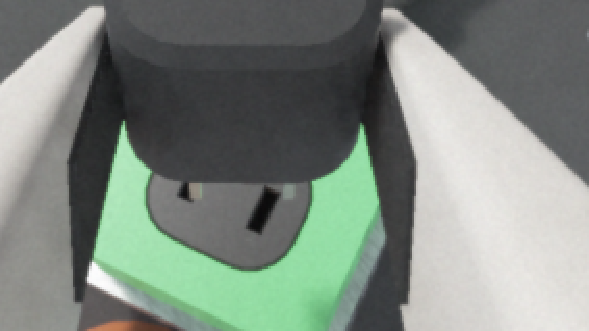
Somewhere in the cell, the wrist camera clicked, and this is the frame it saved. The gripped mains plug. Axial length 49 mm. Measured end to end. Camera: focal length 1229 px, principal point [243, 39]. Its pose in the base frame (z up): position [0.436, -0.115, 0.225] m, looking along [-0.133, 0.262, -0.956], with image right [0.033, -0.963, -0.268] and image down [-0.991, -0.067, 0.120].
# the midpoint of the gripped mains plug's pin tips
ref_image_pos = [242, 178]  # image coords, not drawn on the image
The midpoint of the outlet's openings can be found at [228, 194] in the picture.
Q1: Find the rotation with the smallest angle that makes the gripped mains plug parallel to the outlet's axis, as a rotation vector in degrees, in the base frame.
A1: [-3, -11, -1]
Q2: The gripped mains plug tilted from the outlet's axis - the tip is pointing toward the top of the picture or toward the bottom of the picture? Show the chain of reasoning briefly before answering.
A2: Tip at [242, 178]
30 mm back along its center line: [242, 74]
If it were straight, that would be at [226, 117]
The difference has a component of 43.4 px toward the top of the picture
At about 8.12 px/mm, that's 43.4 / 8.12 = 5.3 mm
Its rear end leans asin(5.3 / 30) = 10° that way, so its tip points toward the bottom of the picture
Answer: Down
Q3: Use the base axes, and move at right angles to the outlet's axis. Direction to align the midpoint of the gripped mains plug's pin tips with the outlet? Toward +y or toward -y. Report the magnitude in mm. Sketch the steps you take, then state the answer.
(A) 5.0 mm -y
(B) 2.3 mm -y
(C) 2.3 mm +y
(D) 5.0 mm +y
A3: Move to the right ≈ -4.3 mm, along [0.06, -0.97, -0.22]
Move toward the bottom of the picture ≈ -5.4 mm, along [-0.88, -0.15, 0.44]
y: -4.3 × -0.97 + -5.4 × -0.15 = 5.0 mm
Answer: D
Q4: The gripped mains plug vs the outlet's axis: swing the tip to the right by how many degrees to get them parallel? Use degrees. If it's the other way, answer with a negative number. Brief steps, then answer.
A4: Tip at [242, 178]
30 mm back along its center line: [242, 74]
If it were straight, that would be at [226, 117]
The difference has a component of 16.3 px to the right
At about 8.5 px/mm, that's 16.3 / 8.5 = 1.9 mm
Its rear end leans asin(1.9 / 30) = 4° that way, so its tip points to the left
Answer: 4
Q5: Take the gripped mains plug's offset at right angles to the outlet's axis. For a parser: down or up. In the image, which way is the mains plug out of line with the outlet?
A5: down
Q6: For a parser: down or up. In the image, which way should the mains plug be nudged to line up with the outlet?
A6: up
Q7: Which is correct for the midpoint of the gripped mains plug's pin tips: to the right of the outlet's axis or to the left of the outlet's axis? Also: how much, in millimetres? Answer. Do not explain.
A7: Right, 4.3 mm
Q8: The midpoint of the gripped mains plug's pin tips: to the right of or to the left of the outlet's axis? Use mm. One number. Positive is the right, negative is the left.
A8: 4.3
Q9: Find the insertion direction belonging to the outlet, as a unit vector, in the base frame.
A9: [-0.47, 0.16, -0.87]
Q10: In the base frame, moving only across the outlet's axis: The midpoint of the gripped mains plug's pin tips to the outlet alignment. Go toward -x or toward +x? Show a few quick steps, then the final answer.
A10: Move to the right ≈ -4.3 mm, along [0.06, -0.97, -0.22]
Move toward the bottom of the picture ≈ -5.4 mm, along [-0.88, -0.15, 0.44]
x: -4.3 × 0.06 + -5.4 × -0.88 = 4.5 mm
Answer: +x
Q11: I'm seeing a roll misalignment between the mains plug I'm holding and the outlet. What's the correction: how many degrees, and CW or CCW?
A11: 26° CW
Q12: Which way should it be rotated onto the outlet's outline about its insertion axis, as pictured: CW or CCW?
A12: CW
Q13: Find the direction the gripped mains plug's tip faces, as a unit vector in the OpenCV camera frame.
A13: [0.00, 0.51, 0.86]
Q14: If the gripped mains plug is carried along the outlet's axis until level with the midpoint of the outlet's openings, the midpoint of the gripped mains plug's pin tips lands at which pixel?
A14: [254, 226]
